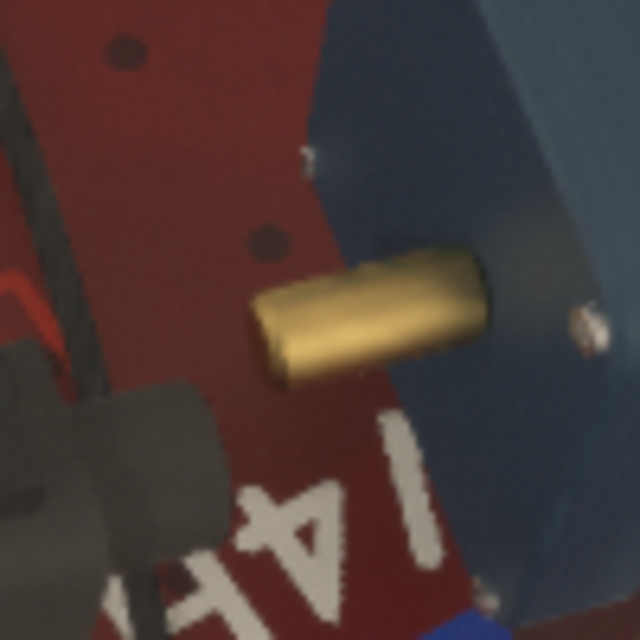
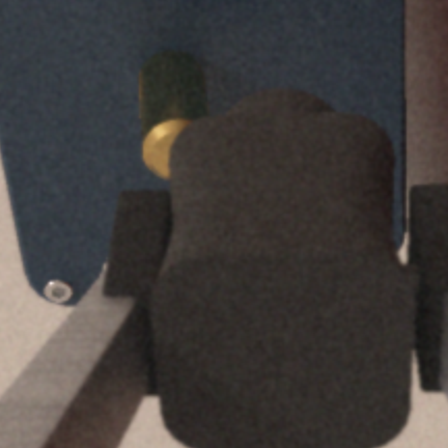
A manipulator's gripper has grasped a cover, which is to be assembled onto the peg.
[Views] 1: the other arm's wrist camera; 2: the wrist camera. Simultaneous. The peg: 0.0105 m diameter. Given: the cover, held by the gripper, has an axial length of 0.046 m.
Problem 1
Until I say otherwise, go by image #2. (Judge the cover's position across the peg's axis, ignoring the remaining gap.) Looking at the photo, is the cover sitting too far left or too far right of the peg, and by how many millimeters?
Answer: Too far right, 15 mm
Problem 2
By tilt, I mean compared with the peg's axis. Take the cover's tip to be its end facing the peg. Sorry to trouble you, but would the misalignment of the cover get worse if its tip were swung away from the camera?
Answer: Yes
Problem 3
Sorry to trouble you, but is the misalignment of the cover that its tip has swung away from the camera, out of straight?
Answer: Yes
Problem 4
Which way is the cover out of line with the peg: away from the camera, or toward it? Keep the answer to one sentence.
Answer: It is out of line toward the camera.
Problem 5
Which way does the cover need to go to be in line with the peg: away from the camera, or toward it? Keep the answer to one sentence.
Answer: It needs to go away from the camera.
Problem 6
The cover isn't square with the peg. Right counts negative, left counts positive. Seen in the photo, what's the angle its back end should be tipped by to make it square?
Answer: -6.3°
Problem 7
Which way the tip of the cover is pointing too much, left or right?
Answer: It points too much to the right.
